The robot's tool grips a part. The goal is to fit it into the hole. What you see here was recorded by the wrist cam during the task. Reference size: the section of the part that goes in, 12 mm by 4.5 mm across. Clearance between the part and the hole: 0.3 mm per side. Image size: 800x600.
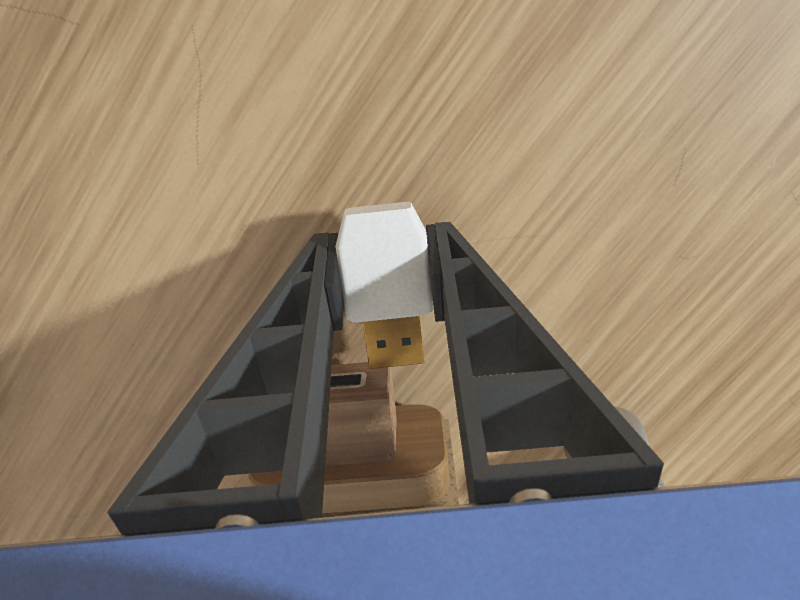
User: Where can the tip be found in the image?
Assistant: [396, 362]

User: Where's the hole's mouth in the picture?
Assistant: [332, 381]

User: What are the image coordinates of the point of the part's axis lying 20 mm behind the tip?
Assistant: [386, 275]

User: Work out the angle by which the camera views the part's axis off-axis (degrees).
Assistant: 64

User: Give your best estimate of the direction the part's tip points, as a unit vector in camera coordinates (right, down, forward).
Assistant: [0.10, 0.93, 0.35]

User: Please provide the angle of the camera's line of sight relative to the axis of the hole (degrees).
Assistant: 63

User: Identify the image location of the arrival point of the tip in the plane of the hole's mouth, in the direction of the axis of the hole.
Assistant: [397, 372]

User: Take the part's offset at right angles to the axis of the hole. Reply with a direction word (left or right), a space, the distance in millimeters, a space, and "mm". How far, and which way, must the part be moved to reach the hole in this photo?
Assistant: left 14.4 mm
